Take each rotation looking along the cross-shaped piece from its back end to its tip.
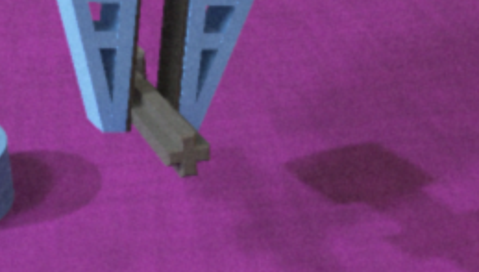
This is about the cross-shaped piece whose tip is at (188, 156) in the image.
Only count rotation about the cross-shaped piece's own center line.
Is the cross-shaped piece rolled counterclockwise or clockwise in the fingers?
Clockwise
